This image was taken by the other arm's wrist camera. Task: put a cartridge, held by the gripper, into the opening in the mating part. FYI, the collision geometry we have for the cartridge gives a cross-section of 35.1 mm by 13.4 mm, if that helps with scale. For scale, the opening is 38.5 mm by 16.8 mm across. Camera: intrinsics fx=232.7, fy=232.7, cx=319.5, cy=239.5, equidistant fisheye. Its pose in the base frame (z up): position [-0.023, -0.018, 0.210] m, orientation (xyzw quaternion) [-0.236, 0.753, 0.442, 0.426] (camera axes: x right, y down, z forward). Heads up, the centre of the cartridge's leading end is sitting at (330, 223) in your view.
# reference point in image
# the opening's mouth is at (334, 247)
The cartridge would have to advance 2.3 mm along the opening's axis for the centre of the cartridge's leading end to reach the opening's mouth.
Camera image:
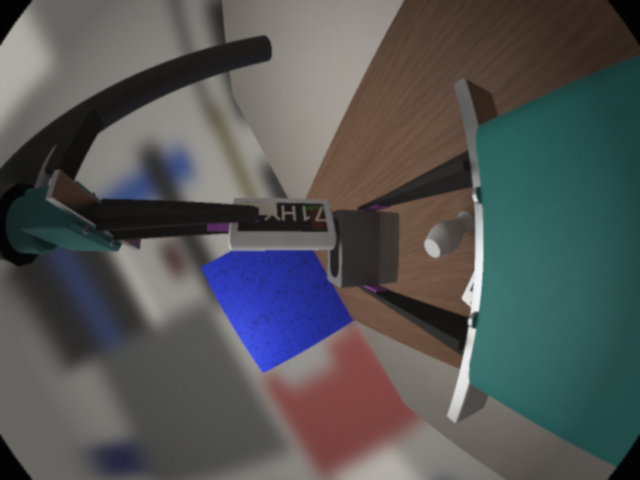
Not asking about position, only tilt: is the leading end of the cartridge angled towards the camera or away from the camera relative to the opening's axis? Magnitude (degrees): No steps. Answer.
Towards, 2°
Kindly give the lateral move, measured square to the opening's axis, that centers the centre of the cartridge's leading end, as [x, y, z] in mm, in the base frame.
[-11.6, 7.5, 7.2]
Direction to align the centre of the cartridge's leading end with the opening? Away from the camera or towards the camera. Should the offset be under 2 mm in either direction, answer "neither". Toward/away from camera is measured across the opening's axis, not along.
neither
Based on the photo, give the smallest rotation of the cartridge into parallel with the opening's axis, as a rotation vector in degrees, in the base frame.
[2, -1, -1]
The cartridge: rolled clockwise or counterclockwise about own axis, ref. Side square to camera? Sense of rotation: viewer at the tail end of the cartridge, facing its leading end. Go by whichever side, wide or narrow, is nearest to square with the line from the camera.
Counterclockwise
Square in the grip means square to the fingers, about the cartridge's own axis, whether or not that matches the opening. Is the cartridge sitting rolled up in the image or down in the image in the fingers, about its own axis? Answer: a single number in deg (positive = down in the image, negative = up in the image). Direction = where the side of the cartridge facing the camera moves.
-18
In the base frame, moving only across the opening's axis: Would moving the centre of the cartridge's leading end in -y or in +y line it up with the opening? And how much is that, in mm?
+y, 7 mm
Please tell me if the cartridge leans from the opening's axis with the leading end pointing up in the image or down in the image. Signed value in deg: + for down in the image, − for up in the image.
0
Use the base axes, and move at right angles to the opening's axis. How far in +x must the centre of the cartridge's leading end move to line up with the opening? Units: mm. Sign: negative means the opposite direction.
-12
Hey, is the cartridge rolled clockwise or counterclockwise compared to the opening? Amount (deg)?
Counterclockwise, 34°
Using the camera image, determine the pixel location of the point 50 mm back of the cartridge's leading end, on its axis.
(251, 222)
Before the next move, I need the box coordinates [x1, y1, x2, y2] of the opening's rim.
[329, 217, 339, 277]
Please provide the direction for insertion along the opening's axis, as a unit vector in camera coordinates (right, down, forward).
[0.96, 0.00, 0.29]
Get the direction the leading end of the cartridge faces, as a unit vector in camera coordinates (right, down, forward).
[0.97, 0.00, 0.24]
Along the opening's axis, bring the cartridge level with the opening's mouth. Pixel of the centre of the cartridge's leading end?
(334, 223)
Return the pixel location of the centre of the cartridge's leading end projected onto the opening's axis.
(331, 247)
